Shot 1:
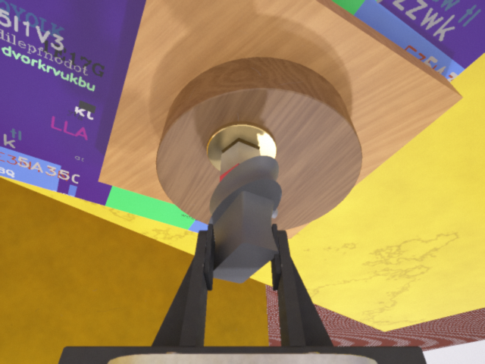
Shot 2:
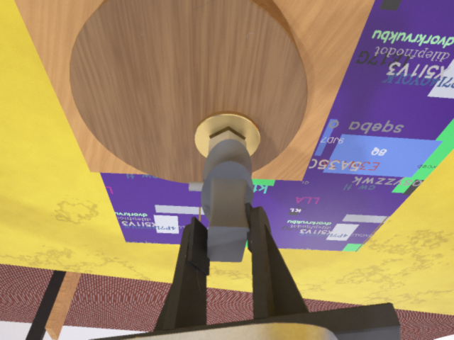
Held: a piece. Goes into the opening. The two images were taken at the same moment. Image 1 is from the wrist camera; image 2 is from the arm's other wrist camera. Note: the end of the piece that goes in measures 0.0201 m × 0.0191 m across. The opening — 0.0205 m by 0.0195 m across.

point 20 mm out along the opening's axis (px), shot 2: (227, 167)
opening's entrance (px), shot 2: (227, 141)
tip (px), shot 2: (227, 144)
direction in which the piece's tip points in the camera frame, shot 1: [-0.01, -0.74, 0.67]
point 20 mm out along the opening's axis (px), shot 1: (241, 181)
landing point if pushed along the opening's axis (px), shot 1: (241, 153)

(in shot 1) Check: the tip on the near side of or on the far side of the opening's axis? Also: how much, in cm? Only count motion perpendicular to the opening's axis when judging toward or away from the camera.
0.01 cm to the near side
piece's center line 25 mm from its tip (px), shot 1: (241, 193)
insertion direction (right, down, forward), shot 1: [0.00, -0.74, 0.67]
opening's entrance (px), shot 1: (241, 153)

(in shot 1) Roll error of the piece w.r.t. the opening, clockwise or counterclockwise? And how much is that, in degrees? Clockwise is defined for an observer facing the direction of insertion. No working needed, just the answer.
0°
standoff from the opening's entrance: 0.23 cm
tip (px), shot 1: (241, 156)
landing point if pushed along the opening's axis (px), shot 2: (227, 141)
